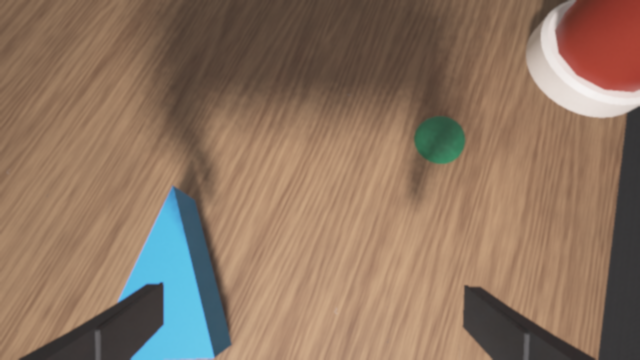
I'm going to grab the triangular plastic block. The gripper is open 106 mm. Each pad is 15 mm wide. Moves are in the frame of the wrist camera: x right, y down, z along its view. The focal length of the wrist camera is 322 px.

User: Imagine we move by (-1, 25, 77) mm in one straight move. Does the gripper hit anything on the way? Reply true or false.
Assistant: true
